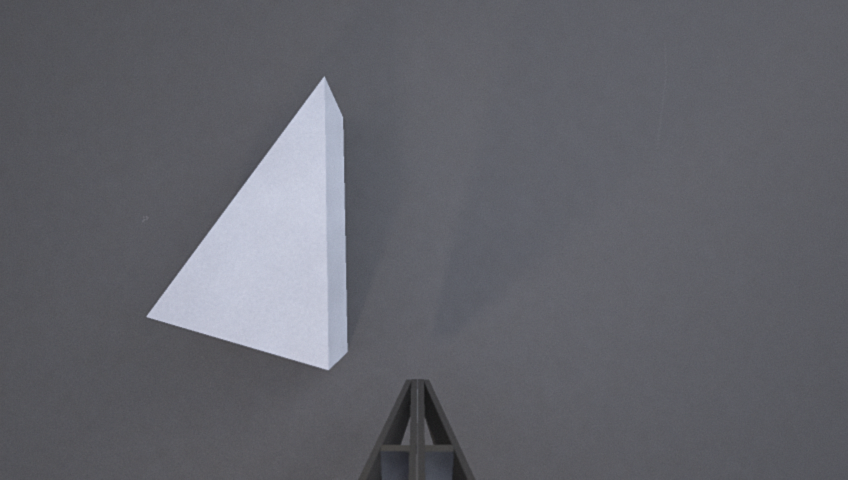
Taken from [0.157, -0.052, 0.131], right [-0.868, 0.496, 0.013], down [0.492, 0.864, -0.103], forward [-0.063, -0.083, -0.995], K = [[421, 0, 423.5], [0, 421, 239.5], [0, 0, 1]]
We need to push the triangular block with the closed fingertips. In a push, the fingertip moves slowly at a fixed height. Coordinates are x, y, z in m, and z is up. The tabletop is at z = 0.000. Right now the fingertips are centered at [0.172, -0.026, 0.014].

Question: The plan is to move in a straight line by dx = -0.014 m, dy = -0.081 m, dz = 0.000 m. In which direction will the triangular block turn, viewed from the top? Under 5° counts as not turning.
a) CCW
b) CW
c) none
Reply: a
